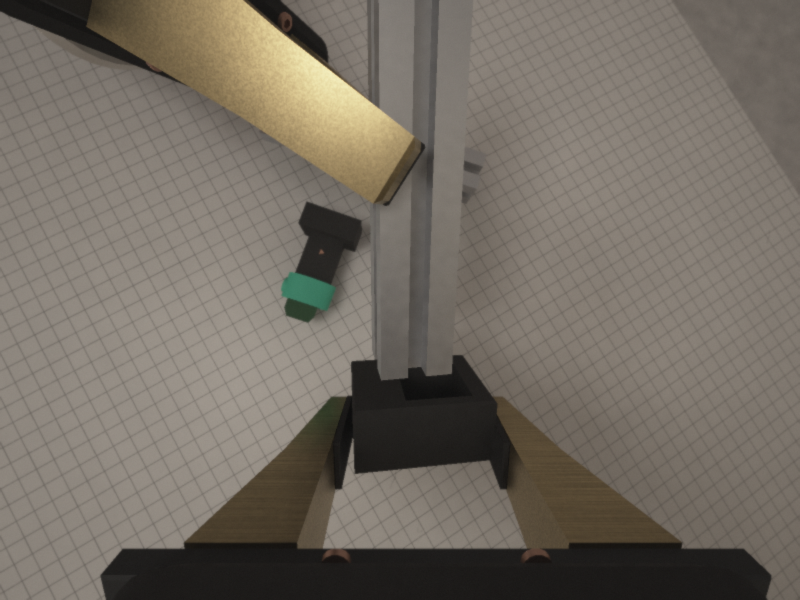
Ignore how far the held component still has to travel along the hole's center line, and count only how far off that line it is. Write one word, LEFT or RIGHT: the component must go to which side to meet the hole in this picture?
RIGHT

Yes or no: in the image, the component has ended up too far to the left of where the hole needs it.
Yes

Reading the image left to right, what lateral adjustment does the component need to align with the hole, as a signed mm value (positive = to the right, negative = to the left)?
+7.4 mm

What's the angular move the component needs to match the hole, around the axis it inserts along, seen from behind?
3 degrees clockwise

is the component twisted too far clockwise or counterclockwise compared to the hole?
counterclockwise

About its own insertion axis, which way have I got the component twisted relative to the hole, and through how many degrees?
Counterclockwise, through 3 degrees.

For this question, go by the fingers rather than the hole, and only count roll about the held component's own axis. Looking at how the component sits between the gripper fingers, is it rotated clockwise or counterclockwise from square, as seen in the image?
Counterclockwise

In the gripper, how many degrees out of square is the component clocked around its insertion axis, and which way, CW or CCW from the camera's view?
29° CCW

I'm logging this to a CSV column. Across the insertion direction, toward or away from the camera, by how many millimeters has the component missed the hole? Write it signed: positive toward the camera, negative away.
9.7

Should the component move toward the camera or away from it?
away

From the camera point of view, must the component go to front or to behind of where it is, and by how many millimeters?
To behind, 9.7 mm
